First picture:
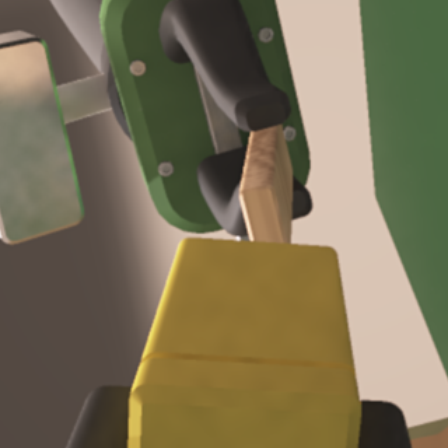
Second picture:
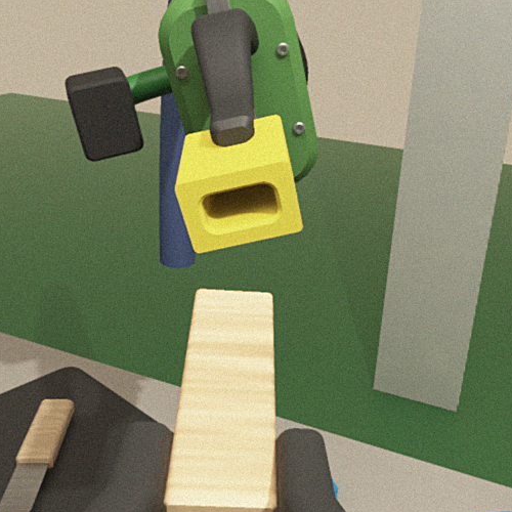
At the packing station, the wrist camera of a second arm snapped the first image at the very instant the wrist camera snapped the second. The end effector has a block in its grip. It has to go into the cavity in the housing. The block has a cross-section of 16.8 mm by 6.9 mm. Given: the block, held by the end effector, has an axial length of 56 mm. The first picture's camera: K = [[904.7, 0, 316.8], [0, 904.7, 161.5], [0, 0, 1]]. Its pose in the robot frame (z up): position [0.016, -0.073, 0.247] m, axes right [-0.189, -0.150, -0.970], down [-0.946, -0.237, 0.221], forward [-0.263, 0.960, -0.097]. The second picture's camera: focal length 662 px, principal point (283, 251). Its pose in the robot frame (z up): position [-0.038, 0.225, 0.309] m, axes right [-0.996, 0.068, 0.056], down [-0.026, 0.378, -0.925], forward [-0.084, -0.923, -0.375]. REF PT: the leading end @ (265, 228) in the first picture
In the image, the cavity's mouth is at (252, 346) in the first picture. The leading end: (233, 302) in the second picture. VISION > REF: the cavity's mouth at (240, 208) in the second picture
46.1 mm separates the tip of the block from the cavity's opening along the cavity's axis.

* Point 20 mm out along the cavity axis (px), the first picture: (256, 291)
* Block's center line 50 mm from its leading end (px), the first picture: (272, 153)
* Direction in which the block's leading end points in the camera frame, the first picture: [0.02, 0.30, -0.95]
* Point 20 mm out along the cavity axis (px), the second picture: (240, 242)
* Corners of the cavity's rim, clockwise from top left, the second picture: (198, 199), (272, 182), (280, 217), (209, 233)
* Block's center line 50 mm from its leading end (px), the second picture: (221, 484)
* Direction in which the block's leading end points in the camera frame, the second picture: [-0.03, -0.50, 0.86]
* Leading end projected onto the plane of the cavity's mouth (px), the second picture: (234, 212)
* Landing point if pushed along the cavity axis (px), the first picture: (258, 335)
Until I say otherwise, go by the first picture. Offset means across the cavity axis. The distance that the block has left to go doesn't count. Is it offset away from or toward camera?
Toward
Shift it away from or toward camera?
Away
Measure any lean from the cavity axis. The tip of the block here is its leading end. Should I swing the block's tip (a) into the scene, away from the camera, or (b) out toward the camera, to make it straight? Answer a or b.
b
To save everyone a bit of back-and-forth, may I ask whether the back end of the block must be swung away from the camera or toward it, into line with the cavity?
Away
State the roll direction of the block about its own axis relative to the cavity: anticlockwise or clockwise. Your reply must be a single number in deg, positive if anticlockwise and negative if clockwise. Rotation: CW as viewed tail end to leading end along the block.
-16.8
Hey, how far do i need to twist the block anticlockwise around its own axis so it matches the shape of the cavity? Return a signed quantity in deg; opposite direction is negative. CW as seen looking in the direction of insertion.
16.8
